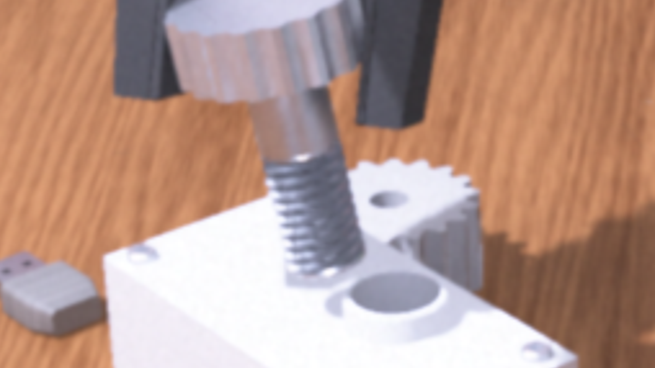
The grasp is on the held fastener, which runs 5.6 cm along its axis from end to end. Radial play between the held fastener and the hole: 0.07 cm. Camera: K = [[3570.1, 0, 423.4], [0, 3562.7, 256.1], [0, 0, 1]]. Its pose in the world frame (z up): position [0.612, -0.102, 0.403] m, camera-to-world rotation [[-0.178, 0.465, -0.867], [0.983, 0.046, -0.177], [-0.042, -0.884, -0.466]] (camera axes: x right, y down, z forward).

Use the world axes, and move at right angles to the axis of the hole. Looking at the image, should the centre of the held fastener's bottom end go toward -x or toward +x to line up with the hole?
+x

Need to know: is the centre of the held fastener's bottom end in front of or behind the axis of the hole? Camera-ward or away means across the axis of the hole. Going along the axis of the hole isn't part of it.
behind

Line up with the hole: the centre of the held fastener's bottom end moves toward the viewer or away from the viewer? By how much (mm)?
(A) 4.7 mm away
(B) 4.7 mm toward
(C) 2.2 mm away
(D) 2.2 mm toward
B

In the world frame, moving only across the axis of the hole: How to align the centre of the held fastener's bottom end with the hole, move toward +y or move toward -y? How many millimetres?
+y, 13.3 mm

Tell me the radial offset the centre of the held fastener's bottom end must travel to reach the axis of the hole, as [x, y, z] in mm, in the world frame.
[1.9, 13.3, 0.0]

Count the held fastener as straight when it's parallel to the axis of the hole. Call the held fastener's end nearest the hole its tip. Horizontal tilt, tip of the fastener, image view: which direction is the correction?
Left

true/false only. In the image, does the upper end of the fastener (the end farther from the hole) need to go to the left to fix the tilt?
false

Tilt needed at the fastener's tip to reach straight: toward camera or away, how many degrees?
Away, 2.9°

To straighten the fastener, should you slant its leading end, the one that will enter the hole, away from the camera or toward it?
away

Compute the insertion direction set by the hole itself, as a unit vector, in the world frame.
[0.00, 0.00, -1.00]

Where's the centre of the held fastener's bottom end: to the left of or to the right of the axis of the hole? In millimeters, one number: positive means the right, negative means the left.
-12.6
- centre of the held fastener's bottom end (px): (327, 260)
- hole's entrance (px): (395, 292)
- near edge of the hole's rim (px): (396, 314)
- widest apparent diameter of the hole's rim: 92 px
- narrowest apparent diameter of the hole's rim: 43 px
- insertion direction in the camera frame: [0.04, 0.88, 0.47]
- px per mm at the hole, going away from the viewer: 2.5
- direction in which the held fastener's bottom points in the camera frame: [0.20, 0.89, 0.42]
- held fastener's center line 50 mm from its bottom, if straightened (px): (312, 20)
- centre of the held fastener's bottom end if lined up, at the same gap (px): (394, 268)
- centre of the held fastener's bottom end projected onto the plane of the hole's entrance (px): (328, 285)
